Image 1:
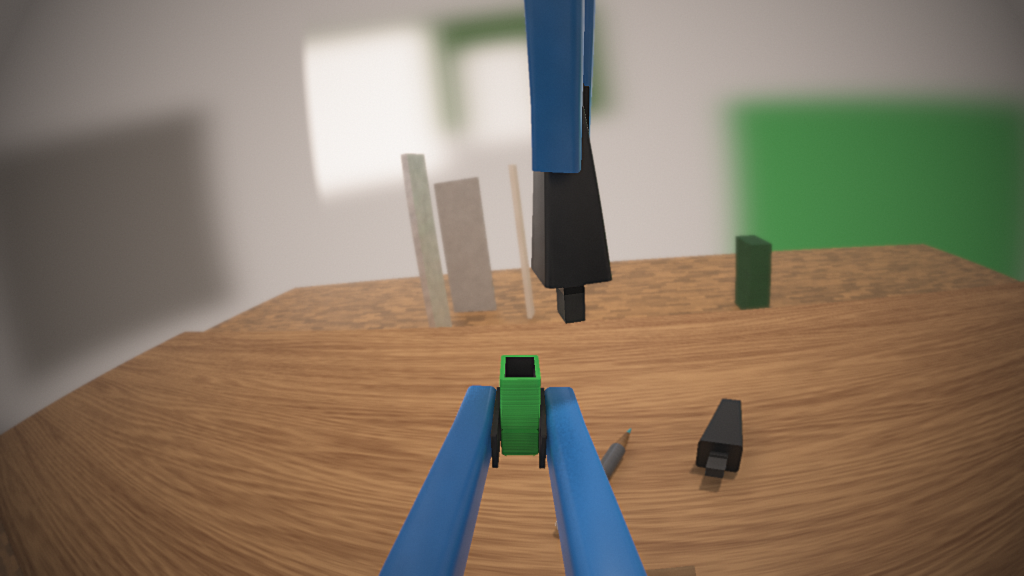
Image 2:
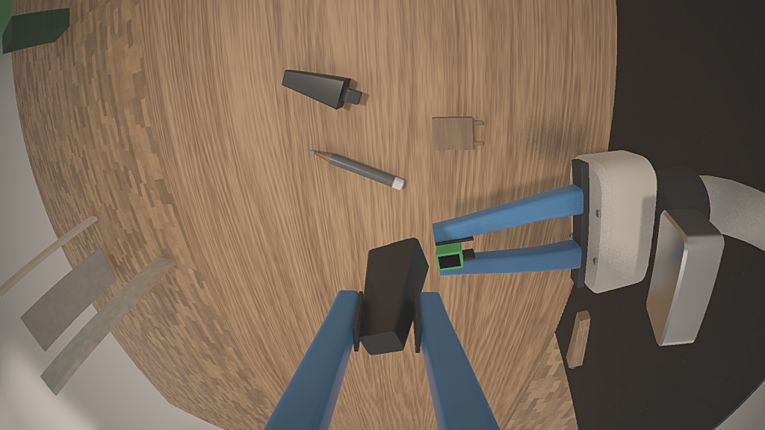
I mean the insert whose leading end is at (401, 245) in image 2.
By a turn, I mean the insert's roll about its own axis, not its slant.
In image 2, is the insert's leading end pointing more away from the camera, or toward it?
Away
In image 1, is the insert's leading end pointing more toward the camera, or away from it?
Away
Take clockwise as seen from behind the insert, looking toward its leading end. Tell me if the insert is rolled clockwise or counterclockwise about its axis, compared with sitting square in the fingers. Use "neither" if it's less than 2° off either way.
Counterclockwise
